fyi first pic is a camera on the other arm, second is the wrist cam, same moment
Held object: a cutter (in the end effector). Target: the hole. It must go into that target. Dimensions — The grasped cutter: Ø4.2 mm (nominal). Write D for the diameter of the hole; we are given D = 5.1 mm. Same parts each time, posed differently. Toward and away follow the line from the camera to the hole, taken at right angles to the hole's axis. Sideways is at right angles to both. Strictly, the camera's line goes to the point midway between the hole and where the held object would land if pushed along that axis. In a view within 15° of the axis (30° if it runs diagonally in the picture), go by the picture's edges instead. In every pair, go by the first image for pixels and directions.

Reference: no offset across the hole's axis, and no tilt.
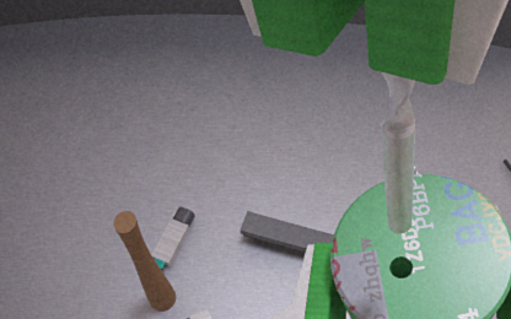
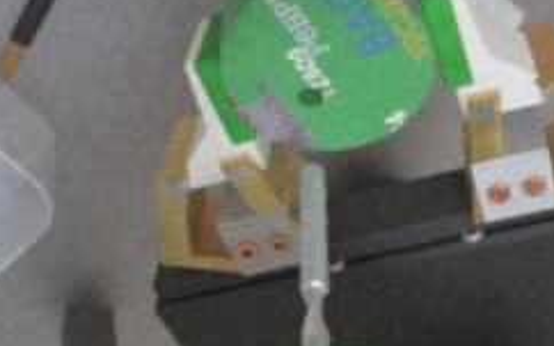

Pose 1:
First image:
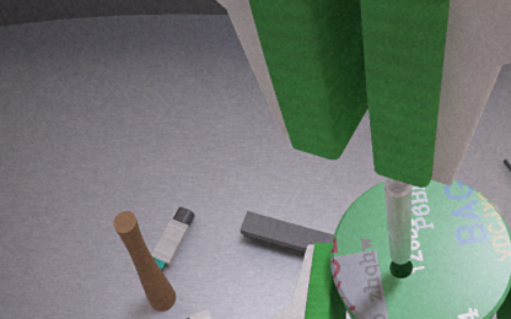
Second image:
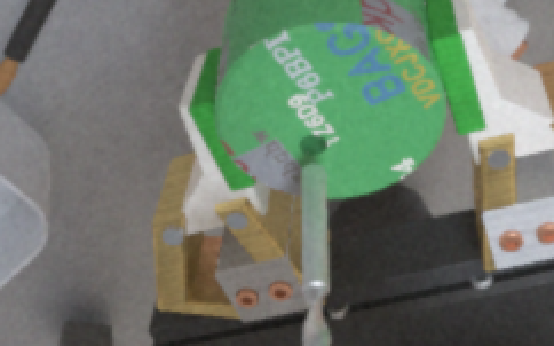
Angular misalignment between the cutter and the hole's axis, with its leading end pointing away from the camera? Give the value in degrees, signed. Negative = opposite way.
0

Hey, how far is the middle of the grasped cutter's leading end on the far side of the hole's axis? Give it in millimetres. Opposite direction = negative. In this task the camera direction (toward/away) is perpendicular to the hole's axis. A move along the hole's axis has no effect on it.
0

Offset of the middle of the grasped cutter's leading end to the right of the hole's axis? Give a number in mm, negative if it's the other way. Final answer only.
0

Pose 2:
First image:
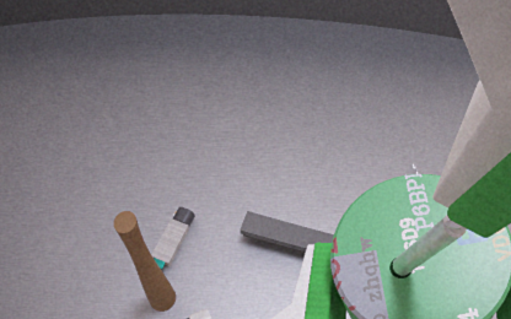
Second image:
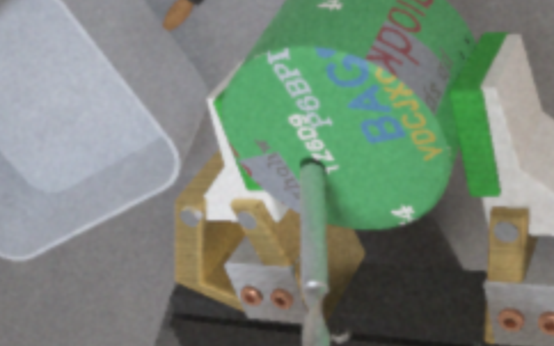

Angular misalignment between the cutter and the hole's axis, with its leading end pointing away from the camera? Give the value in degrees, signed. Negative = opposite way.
7

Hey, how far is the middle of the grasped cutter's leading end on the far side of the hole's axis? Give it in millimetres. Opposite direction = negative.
0

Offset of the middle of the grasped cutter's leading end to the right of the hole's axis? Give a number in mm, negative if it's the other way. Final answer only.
0

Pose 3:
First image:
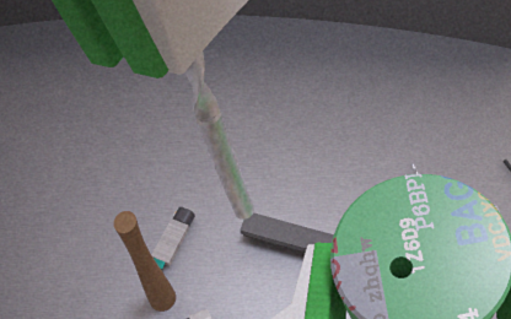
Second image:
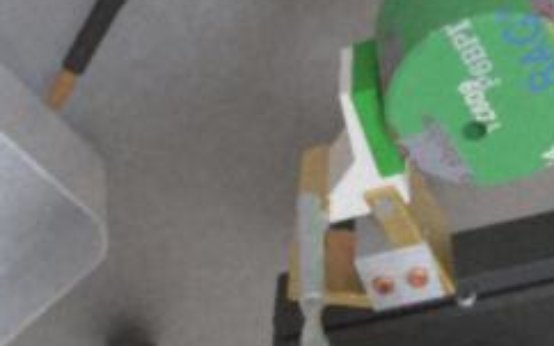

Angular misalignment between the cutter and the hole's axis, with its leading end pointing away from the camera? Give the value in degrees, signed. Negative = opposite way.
-4

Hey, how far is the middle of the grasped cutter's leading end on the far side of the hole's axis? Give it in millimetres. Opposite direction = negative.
19

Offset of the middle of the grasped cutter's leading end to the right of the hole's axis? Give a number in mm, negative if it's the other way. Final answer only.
-26

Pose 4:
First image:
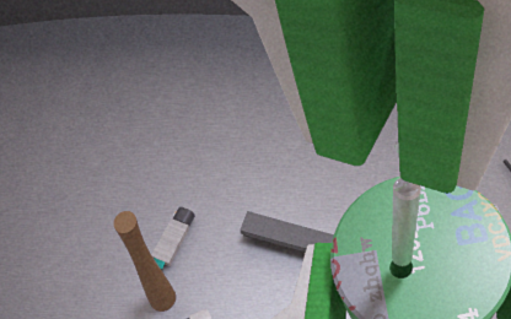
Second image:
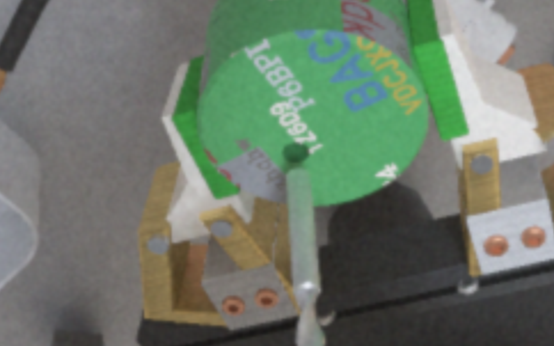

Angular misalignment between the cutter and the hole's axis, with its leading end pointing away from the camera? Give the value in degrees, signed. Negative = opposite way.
0

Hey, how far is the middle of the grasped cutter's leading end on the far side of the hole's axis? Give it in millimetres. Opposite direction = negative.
0

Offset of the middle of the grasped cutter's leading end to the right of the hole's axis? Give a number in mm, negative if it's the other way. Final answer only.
0

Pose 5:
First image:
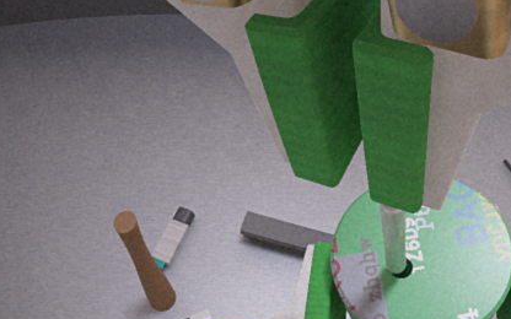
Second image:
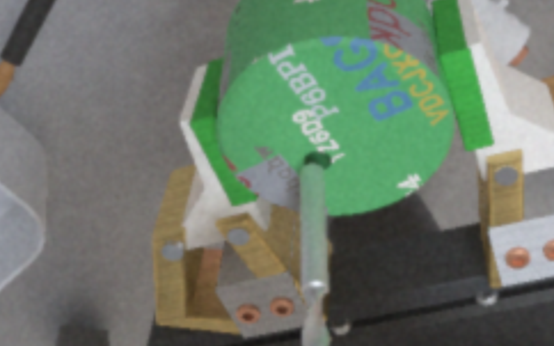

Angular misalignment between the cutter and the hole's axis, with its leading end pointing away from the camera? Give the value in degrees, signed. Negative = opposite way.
0

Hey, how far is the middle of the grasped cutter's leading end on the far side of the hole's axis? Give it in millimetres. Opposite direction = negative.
0

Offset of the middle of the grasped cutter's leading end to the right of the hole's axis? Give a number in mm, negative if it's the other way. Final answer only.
-1
